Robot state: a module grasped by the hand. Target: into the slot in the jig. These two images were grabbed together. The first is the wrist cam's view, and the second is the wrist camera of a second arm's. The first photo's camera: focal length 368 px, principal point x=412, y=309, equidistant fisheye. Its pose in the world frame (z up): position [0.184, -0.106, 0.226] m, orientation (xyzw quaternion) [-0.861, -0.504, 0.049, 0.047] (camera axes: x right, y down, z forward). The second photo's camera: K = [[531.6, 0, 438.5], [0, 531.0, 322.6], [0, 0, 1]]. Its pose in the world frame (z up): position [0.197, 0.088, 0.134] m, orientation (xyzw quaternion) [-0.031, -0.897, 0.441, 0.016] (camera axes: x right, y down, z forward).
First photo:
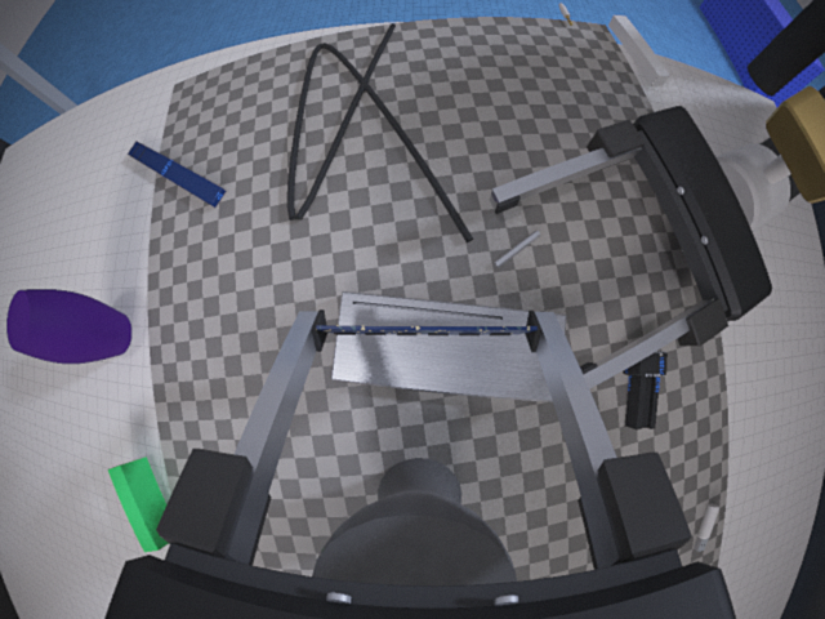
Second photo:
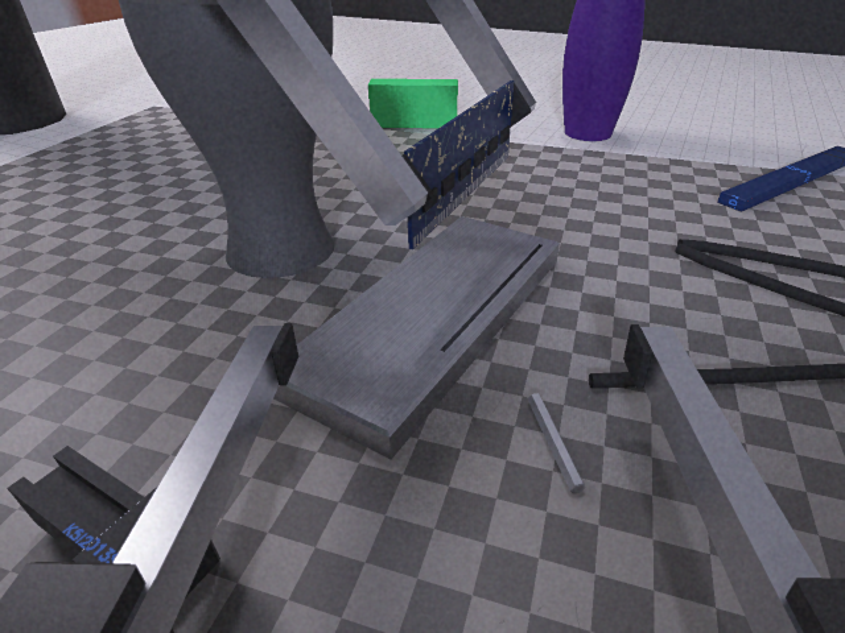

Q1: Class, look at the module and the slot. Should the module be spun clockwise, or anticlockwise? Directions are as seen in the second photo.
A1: clockwise
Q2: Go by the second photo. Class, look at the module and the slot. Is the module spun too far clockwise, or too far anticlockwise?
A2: anticlockwise
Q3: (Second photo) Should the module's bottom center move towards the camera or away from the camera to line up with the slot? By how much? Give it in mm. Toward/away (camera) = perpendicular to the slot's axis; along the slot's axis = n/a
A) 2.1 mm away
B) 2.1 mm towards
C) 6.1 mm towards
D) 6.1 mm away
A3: C
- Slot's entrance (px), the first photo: x=427, y=310
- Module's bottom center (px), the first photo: x=426, y=333
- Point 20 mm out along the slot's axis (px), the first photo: x=427, y=305
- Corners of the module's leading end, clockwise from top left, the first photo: x=339, y=330, x=513, y=331, x=513, y=334, x=339, y=334
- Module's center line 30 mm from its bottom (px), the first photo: x=426, y=328
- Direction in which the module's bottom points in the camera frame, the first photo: [0.04, 0.13, 0.99]
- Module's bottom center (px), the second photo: x=466, y=196
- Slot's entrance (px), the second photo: x=498, y=290
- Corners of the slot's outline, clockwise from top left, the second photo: x=537, y=245, x=541, y=246, x=447, y=349, x=442, y=347
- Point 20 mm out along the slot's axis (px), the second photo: x=502, y=247
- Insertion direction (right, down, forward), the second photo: [0.00, 0.79, 0.61]
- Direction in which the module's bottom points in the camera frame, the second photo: [0.00, 0.79, 0.61]
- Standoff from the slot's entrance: 37.9 mm
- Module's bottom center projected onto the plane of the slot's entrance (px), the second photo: x=463, y=280
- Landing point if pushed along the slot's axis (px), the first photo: x=426, y=337
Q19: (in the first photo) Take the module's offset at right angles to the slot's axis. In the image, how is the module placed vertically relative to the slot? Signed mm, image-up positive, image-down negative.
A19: -16.0 mm
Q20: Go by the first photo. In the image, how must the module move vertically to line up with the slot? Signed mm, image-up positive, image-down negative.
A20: +16.0 mm
